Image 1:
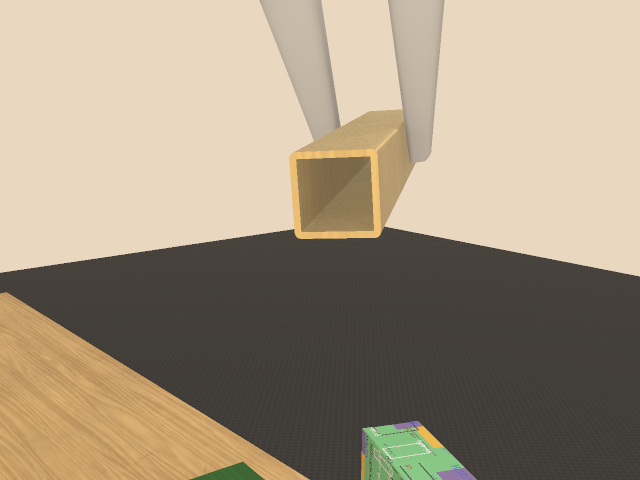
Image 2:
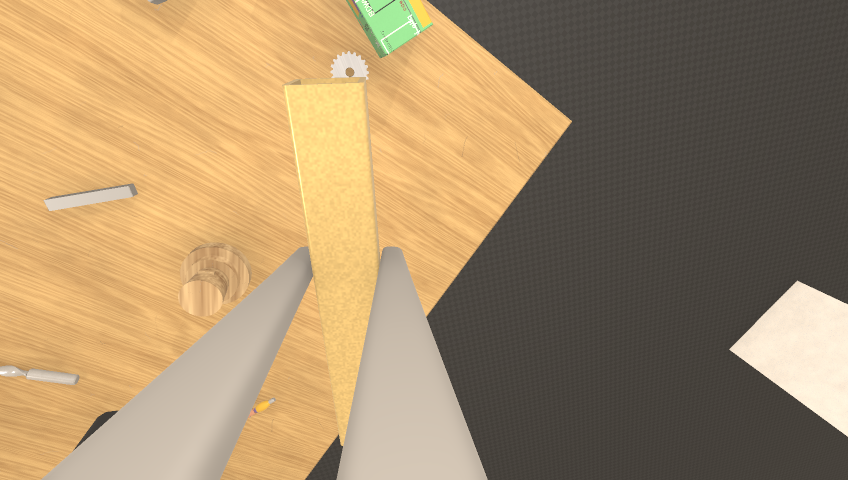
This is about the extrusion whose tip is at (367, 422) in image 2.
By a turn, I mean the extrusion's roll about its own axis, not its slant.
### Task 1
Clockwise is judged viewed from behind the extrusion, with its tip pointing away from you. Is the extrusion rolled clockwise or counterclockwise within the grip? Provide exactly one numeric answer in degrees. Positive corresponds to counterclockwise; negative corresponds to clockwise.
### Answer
+5.6

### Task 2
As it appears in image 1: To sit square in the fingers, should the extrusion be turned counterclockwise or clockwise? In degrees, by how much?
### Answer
5.6° counterclockwise
